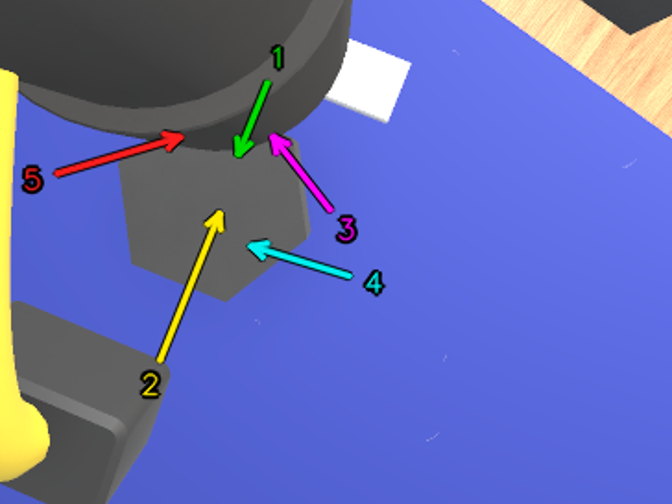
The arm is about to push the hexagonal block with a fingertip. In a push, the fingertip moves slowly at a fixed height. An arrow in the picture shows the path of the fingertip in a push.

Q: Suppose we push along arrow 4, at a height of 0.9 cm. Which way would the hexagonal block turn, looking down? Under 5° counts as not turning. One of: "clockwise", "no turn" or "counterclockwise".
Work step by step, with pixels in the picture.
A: The push goes from (349, 276) to (251, 246).
In the picture, it goes mostly left.
The center of mass is at (220, 199). Projected to the push's height, it's at (225, 198).
The push's line passes below the center of mass.
Pushing left, below the center of mass, turns it clockwise.
Answer: clockwise
